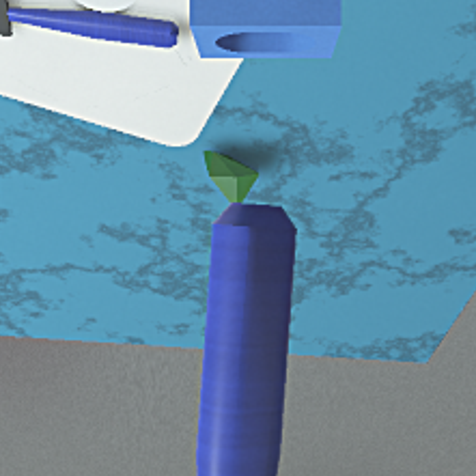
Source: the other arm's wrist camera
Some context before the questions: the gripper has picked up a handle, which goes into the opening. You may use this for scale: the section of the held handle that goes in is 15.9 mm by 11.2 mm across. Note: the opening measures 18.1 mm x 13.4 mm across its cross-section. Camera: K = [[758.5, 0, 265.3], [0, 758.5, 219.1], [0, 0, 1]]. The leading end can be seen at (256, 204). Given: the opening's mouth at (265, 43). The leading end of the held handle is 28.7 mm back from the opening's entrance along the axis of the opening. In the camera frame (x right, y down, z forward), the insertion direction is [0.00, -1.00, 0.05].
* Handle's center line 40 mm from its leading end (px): (240, 424)
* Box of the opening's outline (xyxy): [215, 32, 316, 53]
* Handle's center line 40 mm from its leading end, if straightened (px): (256, 428)
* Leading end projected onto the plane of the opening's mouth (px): (256, 46)
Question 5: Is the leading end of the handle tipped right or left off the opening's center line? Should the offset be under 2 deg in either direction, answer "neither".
Right
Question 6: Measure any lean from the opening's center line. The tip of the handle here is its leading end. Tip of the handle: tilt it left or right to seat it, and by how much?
Left by 4.1°
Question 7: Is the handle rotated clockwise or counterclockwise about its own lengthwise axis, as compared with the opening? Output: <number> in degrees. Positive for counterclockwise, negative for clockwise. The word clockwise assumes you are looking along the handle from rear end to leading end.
-30.8
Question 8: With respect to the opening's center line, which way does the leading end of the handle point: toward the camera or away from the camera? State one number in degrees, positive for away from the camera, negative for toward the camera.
-3.3
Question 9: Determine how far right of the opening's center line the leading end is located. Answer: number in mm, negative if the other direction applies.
-1.6
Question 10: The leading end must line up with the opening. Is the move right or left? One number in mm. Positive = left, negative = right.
-1.6
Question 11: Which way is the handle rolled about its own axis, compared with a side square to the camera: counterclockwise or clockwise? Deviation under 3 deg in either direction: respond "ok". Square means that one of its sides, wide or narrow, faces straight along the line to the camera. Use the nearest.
Clockwise
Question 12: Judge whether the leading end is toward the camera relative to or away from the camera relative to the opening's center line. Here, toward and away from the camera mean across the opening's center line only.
Away
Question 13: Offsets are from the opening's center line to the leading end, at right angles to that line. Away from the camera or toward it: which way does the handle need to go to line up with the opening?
toward
